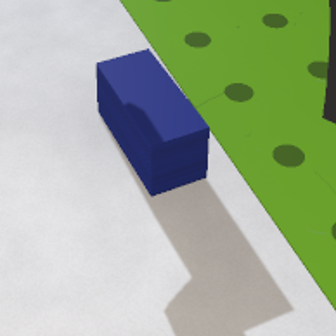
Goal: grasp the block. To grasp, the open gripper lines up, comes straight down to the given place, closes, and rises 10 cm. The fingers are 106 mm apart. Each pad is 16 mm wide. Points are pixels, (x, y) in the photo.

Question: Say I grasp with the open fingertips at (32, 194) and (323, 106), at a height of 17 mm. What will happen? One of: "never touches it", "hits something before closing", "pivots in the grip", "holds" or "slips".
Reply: holds
